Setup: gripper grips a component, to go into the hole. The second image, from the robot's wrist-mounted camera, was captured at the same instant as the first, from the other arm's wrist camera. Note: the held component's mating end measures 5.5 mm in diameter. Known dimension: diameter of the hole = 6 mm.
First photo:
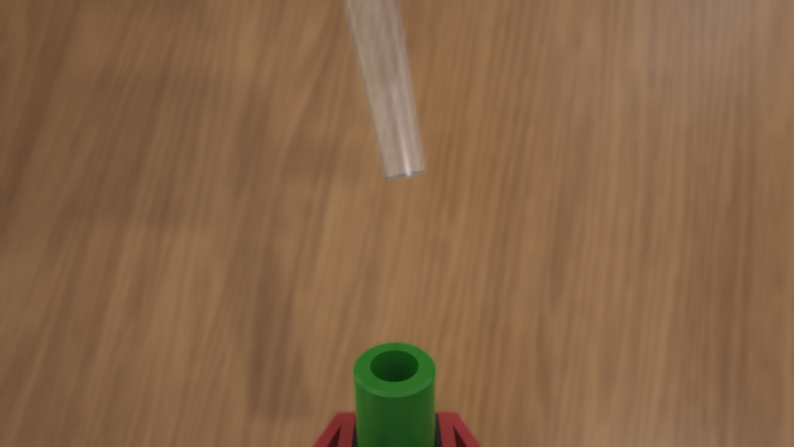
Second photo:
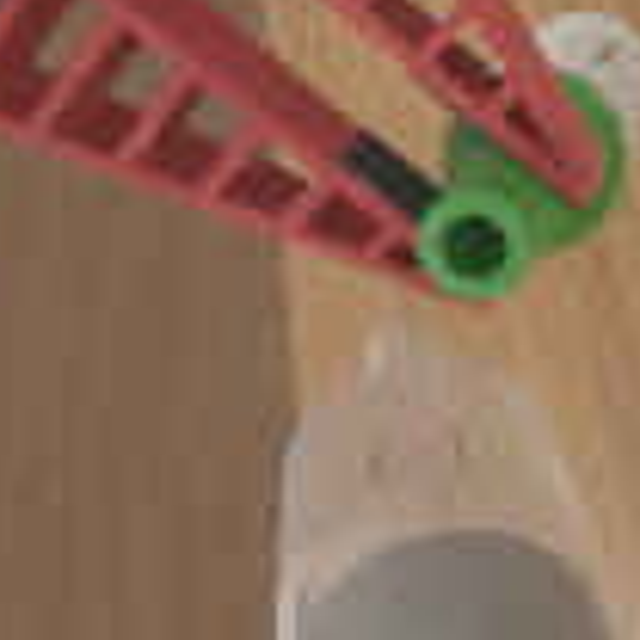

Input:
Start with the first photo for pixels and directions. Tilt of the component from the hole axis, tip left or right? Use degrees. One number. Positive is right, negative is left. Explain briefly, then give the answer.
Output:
Tip at [404, 174]
10 mm back along its center line: [385, 77]
If it were straight, that would be at [403, 75]
The difference has a component of 18.0 px left
At about 10.08 px/mm, that's 18.0 / 10.08 = 1.8 mm
Its back end leans asin(1.8 / 10) = 10° that way, so its tip points right
=> 10
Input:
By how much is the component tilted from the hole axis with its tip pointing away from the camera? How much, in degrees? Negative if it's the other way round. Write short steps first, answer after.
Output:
If it were straight, the component would be seen about 73° from end-on
It's seen about 85° from end-on
Its back end leans 85 - 73 = 12° farther from the camera, so its tip points closer to the camera
=> -12
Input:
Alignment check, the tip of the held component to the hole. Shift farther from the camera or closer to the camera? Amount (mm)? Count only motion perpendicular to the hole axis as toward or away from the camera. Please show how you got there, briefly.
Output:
The first photo: tip at [404, 174], hole at [394, 365]
The second photo: tip at [400, 350], hole at [474, 248]
Let g be the gap along the axis, d the offset away from the first photo's camera, and s the offset to the right in the first photo
s ≈ 1.5 mm
In the first photo it looks 19.2 mm out along the axis: 0.78 g + 0.63 d - 0.01 s = 19.2
In the second photo it looks -0.1 mm across the axis (right is positive): 1.0 d - 0.1 s = -0.1
Solving: g = 24.6 mm, d = 0.1 mm
=> closer, 0.1 mm
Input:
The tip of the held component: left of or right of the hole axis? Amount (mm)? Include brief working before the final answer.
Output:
Tip at [404, 174], hole at [394, 365]
Gap along the axis ≈ 24.5 mm
Pushed straight in, it lands at [406, 365]
Its miss has a component of 12.3 px right
Scale that way ≈ 8.07 px/mm
Offset = 12.3 / 8.07 = 1.5 mm
=> right, 1.5 mm
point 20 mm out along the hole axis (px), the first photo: [391, 215]
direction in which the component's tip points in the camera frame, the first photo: [0.19, 0.97, 0.17]
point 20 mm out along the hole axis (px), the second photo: [426, 316]
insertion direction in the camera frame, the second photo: [0.11, -0.31, 0.94]
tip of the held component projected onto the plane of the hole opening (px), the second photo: [463, 260]
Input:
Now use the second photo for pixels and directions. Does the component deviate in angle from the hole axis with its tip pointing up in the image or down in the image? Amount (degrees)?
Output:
0°
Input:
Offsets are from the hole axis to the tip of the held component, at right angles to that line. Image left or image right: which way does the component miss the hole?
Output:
Image left
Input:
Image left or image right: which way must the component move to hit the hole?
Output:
Image right
